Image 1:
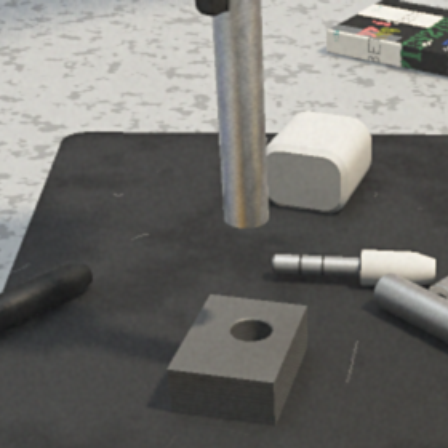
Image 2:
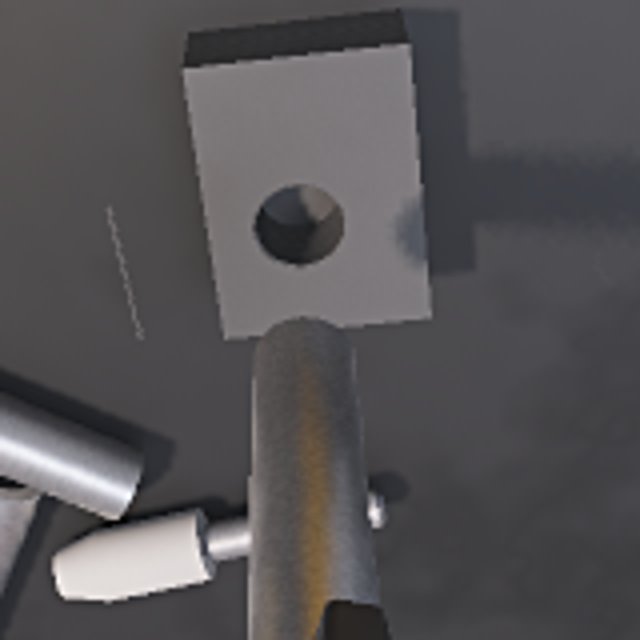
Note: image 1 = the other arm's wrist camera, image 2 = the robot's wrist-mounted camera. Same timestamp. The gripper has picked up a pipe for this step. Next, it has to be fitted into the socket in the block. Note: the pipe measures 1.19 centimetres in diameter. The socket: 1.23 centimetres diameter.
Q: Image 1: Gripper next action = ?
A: It's lined up and straight, so push it straight in.
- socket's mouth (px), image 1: [251, 329]
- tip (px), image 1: [246, 218]
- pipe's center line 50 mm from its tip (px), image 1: [237, 23]
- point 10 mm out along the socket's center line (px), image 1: [249, 299]
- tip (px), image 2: [304, 360]
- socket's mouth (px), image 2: [300, 227]
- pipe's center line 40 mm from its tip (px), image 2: [313, 592]
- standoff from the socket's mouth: 34.9 mm
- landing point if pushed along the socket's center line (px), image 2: [298, 227]
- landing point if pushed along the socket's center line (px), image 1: [251, 329]
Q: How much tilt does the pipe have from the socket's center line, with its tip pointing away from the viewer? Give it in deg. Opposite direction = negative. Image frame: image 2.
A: 0
